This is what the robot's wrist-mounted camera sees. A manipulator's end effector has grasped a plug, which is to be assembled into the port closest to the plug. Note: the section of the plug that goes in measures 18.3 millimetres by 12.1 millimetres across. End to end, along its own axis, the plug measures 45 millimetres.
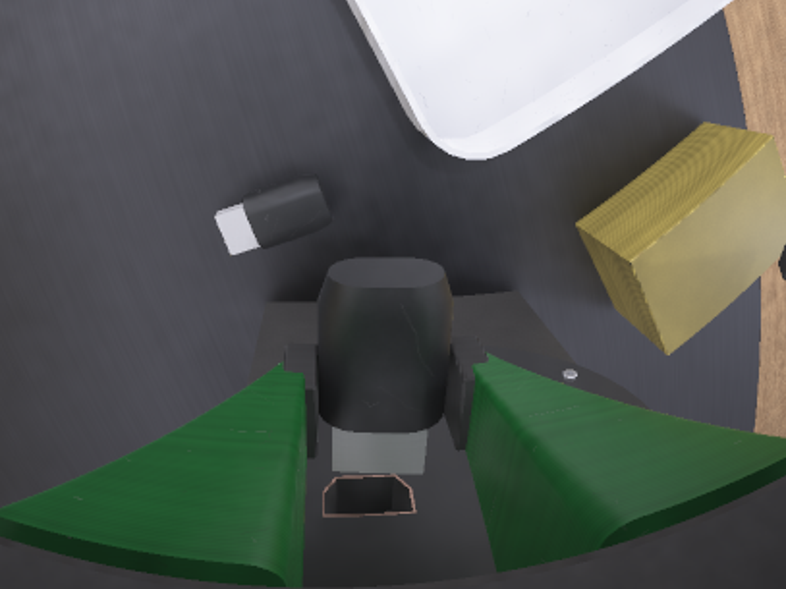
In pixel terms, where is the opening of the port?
(367, 495)

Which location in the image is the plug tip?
(378, 455)

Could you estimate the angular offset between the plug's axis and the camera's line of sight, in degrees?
48°

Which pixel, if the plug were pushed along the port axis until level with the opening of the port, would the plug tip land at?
(376, 494)

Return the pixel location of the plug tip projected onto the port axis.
(369, 456)

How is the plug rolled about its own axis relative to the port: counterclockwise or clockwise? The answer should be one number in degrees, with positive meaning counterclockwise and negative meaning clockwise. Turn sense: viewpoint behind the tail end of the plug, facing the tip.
-7

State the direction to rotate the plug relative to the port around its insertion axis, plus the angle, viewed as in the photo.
counterclockwise, 7°

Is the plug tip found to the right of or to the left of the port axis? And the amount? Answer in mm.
Right, 1.9 mm

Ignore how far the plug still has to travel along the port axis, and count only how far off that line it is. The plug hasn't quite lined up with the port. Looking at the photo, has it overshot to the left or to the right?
It has overshot to the right.
